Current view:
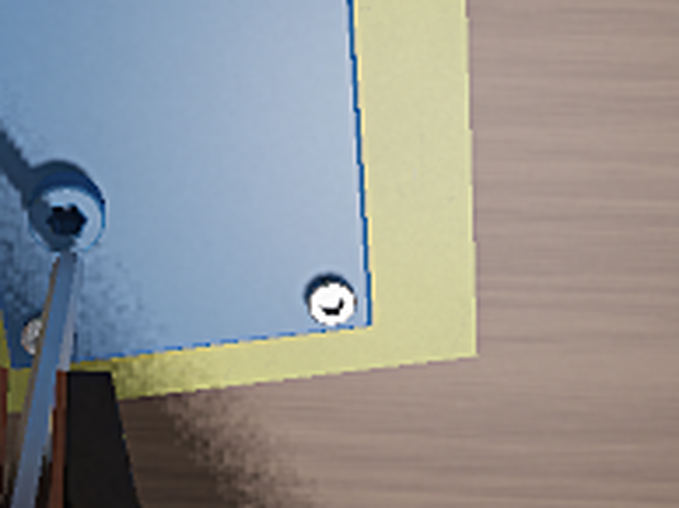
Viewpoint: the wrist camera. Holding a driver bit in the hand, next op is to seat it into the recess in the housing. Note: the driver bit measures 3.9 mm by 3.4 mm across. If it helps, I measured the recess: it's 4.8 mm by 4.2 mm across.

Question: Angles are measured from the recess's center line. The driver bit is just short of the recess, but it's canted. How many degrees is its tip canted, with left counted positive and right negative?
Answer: -4°
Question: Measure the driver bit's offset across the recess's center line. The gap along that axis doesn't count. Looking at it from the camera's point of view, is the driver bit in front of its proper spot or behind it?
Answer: behind
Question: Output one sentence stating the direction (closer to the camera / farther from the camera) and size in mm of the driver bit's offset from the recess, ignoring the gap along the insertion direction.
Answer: The driver bit is 4.1 mm farther from the camera.
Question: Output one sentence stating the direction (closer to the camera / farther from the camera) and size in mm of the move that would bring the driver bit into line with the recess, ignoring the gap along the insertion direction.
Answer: Move it 4.1 mm closer to the camera.
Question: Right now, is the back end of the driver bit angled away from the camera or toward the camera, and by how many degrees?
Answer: Toward the camera, 5 degrees
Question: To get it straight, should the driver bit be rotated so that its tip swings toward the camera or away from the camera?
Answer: Toward the camera
